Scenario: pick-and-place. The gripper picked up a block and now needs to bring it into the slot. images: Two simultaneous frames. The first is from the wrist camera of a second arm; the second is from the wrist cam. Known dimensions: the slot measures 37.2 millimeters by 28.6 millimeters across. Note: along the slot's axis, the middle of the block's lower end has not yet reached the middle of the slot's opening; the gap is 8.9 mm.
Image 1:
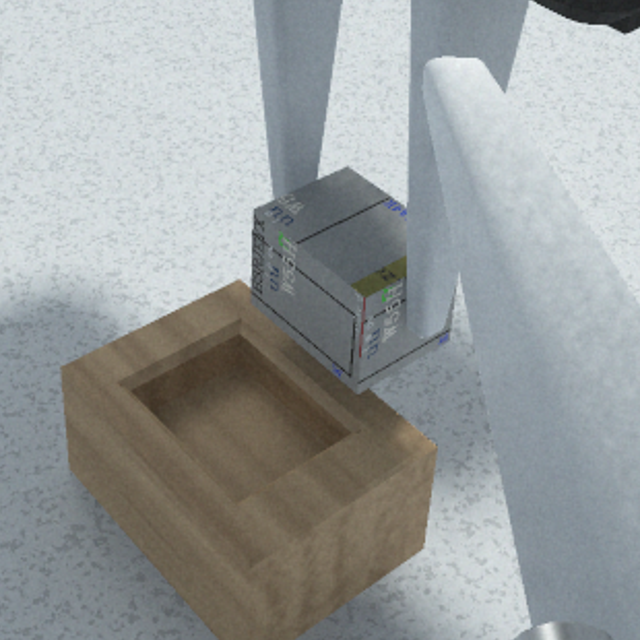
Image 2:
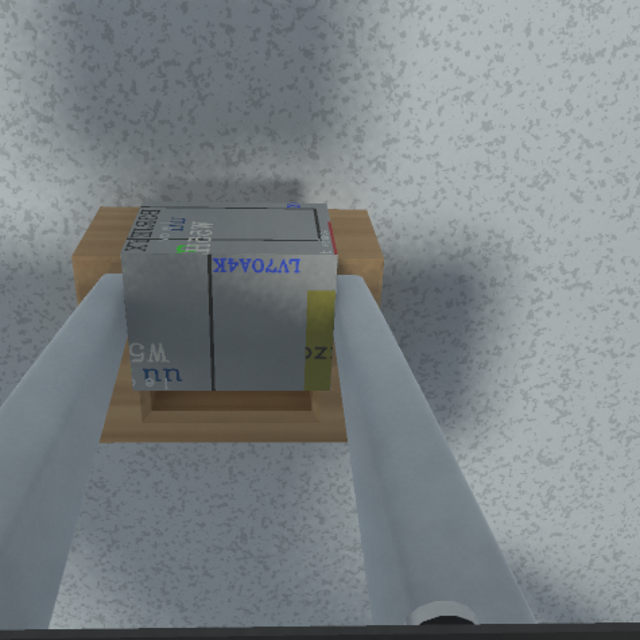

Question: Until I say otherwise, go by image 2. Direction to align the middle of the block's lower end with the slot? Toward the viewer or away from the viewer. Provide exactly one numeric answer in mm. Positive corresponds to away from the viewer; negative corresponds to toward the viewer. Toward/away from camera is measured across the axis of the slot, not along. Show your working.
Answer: Image 2: leading end at (236, 265), slot at (230, 362)
Image 1: leading end at (348, 321), slot at (239, 404)
Let g be the gap along the axis, d the offset away from image 2's camera, and s the offset to the right in image 2
s ≈ -0.5 mm
In image 2 it looks -18.9 mm out along the axis: 0.51 g + 0.86 d = -18.9
In image 1 it looks 17.3 mm out along the axis: 0.7 g - 0.39 d - 0.6 s = 17.3
Solving: g = 9.1 mm, d = -27.3 mm
So: 27.3
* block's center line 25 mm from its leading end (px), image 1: (356, 227)
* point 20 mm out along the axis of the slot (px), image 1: (241, 331)
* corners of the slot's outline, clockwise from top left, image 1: (130, 383), (239, 326), (352, 426), (239, 494)
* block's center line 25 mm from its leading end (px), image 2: (231, 325)
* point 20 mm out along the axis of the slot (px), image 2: (226, 414)
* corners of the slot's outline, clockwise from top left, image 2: (141, 304), (316, 305), (312, 415), (150, 415)
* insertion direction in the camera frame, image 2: [-0.04, -0.47, 0.88]
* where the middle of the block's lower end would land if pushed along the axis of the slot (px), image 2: (237, 247)
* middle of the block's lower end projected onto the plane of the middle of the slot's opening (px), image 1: (346, 352)
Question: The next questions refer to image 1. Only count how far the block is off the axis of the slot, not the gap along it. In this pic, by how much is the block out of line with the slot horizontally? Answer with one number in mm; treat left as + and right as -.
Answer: -21.7 mm
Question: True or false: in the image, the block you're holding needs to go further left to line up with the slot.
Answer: True
